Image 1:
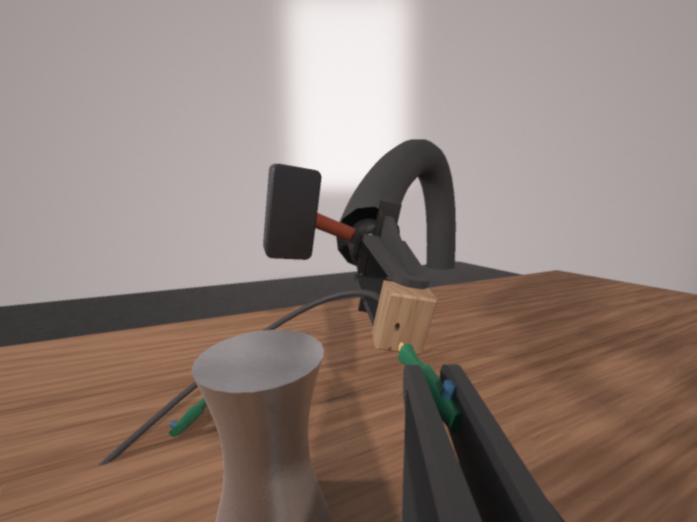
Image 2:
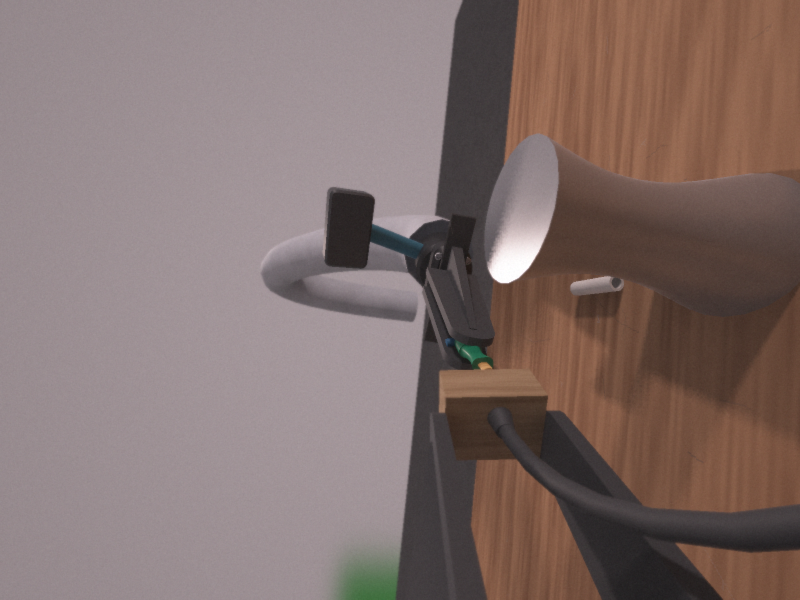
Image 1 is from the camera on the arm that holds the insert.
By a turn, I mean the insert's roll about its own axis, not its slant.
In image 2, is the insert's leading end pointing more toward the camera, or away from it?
toward
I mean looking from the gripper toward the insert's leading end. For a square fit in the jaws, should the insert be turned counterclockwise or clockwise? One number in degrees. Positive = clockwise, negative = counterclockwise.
-15
